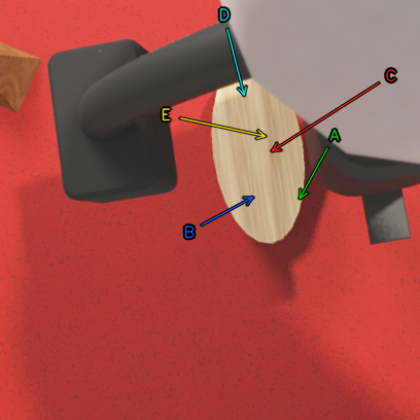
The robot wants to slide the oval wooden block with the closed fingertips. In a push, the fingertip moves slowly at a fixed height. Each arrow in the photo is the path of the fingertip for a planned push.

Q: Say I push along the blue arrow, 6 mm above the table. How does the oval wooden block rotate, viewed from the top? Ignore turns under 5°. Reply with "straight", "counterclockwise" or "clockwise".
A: counterclockwise
